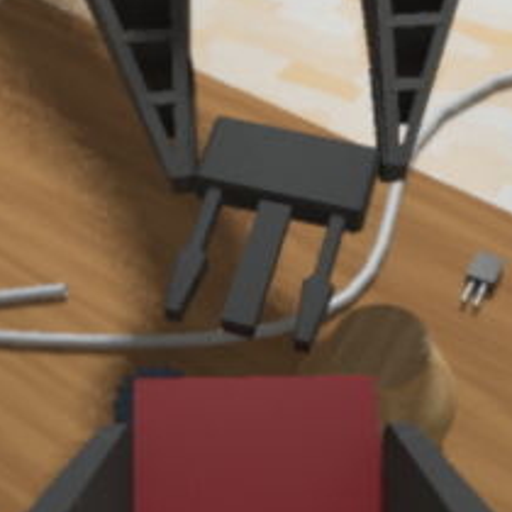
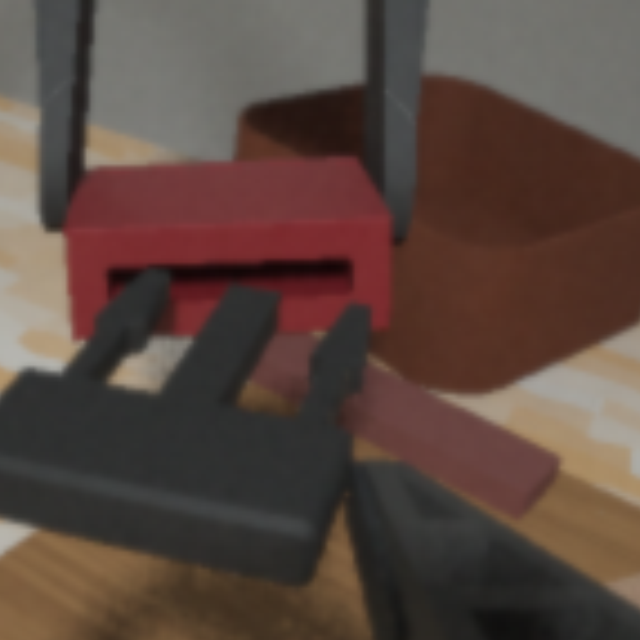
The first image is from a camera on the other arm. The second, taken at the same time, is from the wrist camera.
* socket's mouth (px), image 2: (230, 281)
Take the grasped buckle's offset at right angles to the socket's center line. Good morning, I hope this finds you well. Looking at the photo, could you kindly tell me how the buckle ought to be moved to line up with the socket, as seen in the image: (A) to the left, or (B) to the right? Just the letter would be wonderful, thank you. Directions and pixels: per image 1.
B
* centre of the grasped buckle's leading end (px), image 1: (236, 330)
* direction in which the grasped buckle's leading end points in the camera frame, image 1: [-0.27, 0.89, -0.36]
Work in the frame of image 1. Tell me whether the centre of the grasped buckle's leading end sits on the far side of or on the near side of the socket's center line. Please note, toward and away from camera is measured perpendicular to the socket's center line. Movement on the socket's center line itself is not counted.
near side
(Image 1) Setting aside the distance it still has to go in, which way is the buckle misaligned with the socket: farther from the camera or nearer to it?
Nearer
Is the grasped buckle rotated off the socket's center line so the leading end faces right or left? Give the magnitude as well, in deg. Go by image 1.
left, 18°
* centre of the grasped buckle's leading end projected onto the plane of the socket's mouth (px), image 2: (250, 272)
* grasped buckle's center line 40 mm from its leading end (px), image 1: (288, 170)
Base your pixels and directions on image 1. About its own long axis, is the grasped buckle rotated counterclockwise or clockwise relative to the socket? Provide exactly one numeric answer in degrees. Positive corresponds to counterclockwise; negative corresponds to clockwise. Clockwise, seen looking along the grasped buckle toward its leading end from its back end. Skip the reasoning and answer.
-5
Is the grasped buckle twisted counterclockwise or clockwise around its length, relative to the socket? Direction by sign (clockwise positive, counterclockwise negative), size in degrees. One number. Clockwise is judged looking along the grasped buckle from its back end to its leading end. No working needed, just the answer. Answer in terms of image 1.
5
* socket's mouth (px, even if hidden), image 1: (252, 391)
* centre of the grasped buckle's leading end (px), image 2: (255, 303)
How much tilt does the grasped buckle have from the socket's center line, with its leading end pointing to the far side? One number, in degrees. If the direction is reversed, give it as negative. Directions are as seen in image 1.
-6
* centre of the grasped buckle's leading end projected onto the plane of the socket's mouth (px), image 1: (238, 389)
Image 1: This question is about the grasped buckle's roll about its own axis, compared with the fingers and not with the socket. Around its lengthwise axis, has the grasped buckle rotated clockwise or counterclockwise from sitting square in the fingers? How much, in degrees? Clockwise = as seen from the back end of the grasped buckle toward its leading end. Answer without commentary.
counterclockwise, 1°
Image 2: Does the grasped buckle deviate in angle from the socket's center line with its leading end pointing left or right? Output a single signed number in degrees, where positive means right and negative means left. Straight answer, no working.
19
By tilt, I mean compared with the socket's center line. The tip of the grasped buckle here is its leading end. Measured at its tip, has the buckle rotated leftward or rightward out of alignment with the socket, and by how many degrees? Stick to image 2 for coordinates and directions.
Rightward, 19°
